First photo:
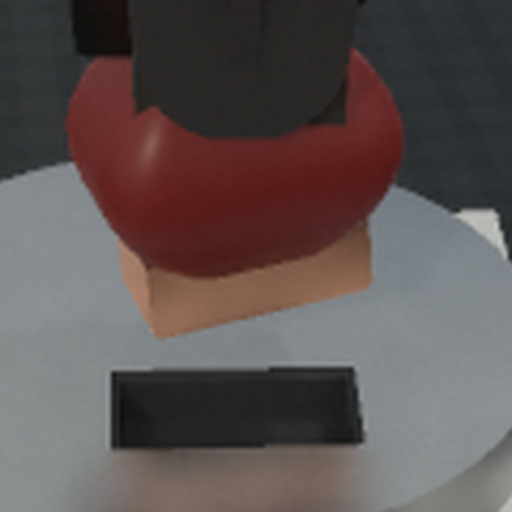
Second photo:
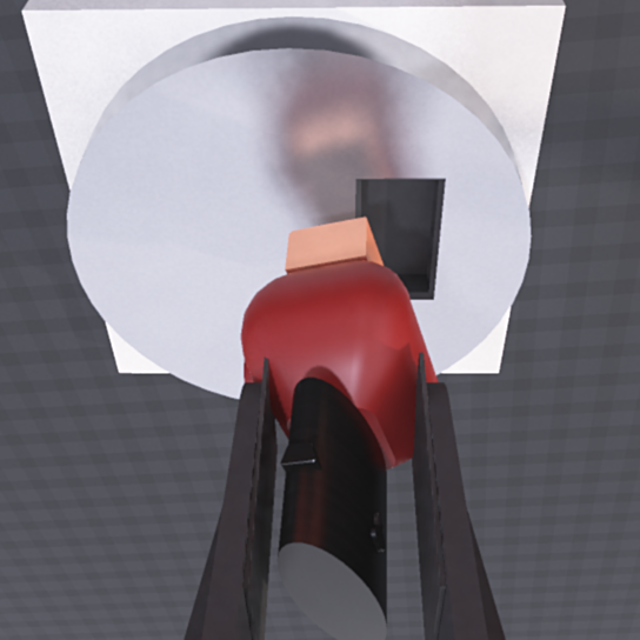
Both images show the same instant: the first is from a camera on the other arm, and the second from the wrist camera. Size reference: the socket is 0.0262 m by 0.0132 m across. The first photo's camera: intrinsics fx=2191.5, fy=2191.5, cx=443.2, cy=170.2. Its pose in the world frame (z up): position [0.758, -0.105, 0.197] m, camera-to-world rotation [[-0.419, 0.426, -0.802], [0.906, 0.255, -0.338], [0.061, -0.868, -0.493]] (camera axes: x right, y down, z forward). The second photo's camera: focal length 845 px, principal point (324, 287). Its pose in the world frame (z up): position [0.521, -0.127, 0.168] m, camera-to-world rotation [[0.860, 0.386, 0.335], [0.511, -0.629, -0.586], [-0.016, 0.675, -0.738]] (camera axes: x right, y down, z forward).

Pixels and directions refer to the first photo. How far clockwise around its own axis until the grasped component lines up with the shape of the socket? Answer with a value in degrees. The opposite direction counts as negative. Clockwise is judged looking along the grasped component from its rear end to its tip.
15.9
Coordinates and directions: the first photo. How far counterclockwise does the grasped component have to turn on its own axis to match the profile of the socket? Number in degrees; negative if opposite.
-15.9
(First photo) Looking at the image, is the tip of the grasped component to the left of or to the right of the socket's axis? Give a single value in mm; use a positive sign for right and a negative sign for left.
1.0
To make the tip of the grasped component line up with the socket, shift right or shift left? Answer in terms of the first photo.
Left
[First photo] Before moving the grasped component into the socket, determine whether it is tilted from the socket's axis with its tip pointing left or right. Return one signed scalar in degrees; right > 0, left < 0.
5.1
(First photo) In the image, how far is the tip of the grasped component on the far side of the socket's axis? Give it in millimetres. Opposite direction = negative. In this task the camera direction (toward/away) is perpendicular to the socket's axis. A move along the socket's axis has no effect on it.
8.7
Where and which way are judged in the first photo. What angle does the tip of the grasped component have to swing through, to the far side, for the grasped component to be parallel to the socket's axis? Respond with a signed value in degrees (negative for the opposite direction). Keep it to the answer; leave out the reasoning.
1.9
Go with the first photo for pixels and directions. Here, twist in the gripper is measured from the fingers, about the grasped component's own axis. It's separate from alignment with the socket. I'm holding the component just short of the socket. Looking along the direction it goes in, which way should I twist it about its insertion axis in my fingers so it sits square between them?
Clockwise
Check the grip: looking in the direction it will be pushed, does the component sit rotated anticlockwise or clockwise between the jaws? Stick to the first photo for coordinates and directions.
It sits rotated anticlockwise between the jaws.
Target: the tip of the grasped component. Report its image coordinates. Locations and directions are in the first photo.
(247, 289)
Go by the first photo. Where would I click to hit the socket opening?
(236, 407)
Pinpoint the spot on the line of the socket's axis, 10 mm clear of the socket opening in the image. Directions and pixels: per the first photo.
(237, 333)
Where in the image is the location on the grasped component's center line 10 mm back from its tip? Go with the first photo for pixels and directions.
(241, 213)
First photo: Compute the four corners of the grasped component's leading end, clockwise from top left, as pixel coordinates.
(129, 288), (329, 241), (366, 289), (159, 340)
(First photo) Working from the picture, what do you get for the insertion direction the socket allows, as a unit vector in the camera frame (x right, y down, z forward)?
[-0.06, 0.87, 0.49]
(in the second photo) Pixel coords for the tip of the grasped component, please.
(349, 275)
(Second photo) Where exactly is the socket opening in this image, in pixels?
(397, 243)
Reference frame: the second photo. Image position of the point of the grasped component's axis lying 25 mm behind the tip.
(344, 396)
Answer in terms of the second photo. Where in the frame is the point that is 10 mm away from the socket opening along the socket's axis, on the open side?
(400, 280)
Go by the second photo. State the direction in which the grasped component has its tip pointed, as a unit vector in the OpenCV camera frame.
[0.05, -0.74, 0.67]
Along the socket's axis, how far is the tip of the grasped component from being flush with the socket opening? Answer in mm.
10.3 mm
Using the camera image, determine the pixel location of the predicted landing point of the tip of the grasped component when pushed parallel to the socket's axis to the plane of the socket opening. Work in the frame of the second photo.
(349, 236)
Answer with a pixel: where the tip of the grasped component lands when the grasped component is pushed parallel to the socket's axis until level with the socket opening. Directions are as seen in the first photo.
(246, 363)
